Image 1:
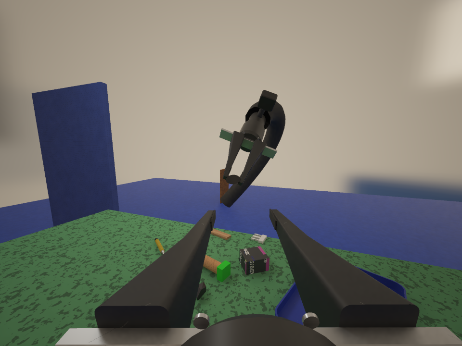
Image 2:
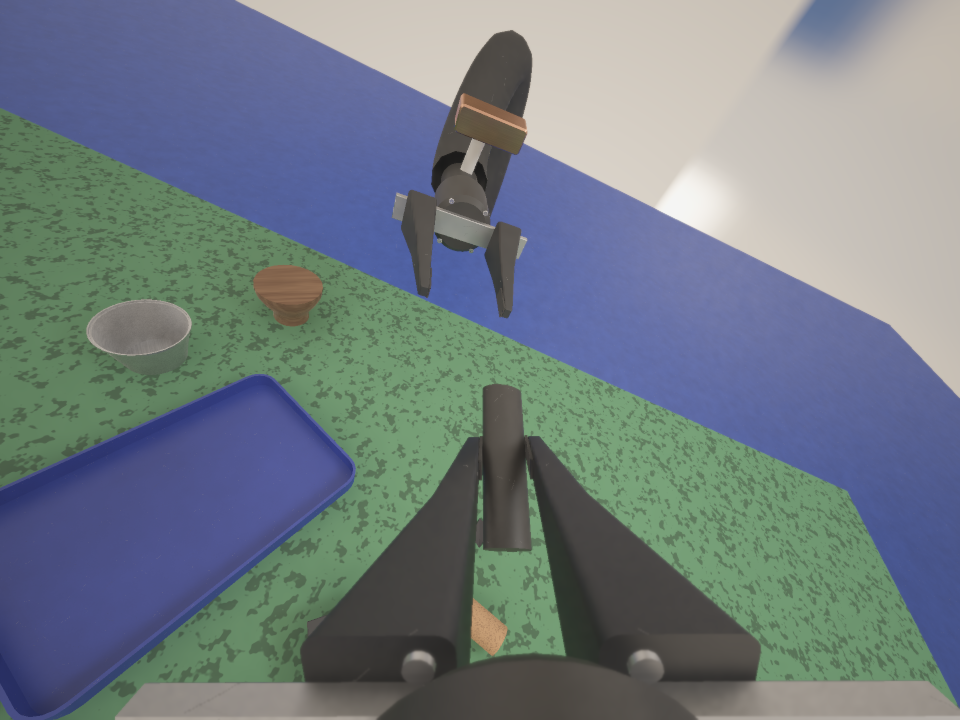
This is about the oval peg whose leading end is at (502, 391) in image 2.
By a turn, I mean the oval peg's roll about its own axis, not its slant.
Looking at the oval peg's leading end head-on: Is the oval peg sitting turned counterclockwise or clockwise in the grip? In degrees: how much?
27.3° counterclockwise
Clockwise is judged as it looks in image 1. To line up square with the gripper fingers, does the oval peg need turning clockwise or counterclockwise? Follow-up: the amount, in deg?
27.3° clockwise
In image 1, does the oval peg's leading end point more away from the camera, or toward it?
Toward
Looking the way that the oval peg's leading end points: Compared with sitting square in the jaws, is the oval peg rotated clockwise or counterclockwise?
Clockwise
